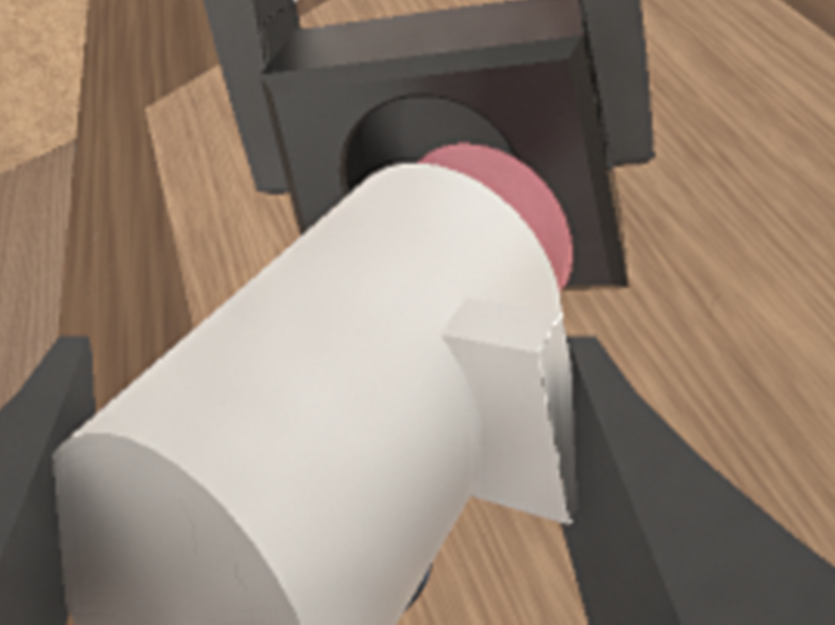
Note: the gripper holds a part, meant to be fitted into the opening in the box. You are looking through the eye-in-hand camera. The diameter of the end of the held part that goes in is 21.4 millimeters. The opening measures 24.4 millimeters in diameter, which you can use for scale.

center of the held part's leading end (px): (487, 225)
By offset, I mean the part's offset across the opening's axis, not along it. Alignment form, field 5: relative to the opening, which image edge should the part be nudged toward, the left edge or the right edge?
Left edge
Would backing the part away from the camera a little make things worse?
No
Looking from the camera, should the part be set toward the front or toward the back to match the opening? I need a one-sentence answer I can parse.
It should be set toward the back.
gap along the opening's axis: 15.1 mm
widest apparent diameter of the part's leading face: 181 px
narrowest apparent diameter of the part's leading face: 134 px
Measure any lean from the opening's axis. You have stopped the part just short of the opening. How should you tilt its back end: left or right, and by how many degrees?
Right, 18°
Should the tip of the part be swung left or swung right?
It should be swung left.
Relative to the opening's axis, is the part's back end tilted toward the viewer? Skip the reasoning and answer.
no
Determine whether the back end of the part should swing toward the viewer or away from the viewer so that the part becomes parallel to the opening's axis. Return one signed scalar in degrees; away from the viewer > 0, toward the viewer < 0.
-4
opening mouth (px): (429, 180)
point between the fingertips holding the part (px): (327, 415)
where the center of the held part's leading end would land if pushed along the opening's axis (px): (496, 164)
